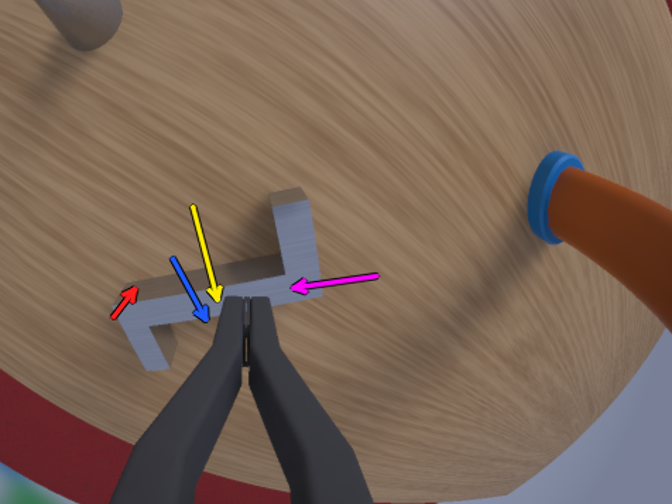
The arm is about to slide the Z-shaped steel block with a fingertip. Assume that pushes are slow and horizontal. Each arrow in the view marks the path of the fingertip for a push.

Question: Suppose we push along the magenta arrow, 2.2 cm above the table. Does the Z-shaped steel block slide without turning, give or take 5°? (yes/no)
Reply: yes

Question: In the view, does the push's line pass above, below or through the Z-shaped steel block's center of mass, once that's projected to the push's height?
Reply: Through it

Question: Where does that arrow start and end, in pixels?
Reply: From (376, 276) to (293, 287)
